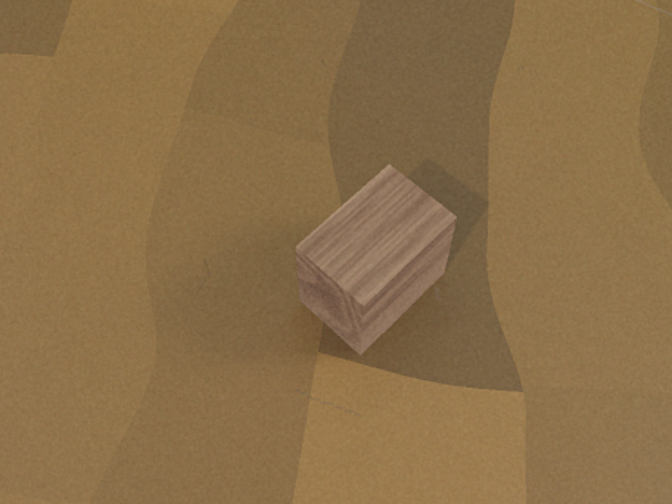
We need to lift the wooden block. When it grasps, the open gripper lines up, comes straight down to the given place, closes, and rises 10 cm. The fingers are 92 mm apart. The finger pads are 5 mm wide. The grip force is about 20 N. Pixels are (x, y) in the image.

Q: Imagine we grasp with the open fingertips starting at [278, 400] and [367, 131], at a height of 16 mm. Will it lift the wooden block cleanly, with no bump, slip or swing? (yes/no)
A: no
